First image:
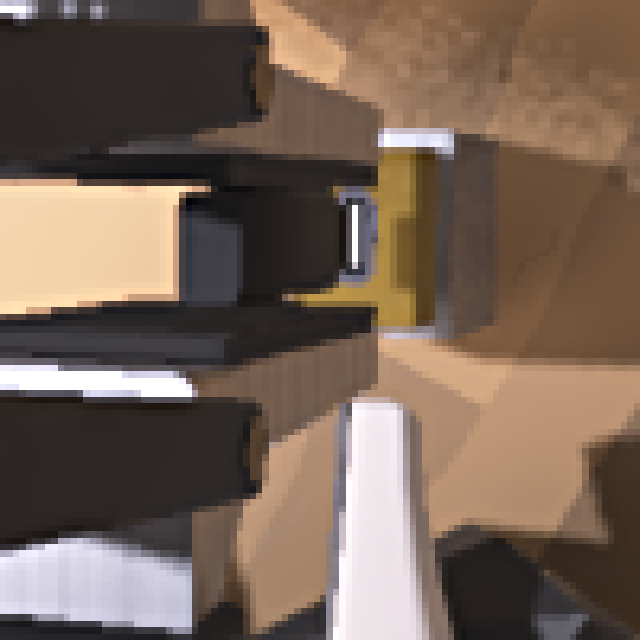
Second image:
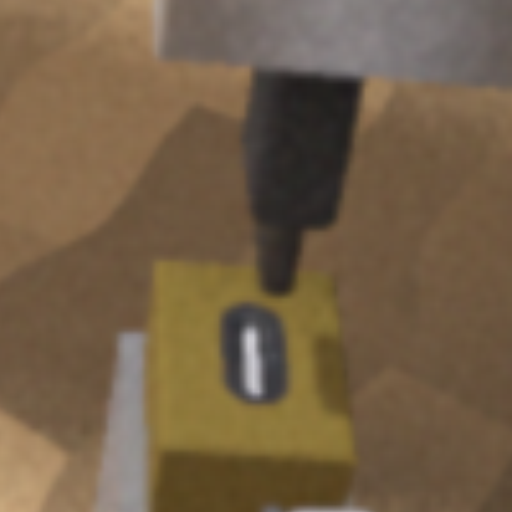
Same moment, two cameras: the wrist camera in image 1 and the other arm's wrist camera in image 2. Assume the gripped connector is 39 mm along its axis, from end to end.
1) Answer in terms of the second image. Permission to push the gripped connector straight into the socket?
Yes. It's lined up and straight, so push it straight in.
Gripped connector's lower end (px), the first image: (331,238)
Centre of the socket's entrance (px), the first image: (354,236)
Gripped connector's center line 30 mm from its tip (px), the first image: (240,245)
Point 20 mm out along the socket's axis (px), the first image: (302,241)
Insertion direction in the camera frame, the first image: [0.31, 0.00, 0.95]
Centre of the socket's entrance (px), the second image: (254,353)
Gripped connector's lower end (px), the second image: (272,261)
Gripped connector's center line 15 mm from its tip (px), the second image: (304,87)
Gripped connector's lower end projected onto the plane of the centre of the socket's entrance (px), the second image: (254,353)
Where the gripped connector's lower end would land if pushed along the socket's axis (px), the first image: (354,236)
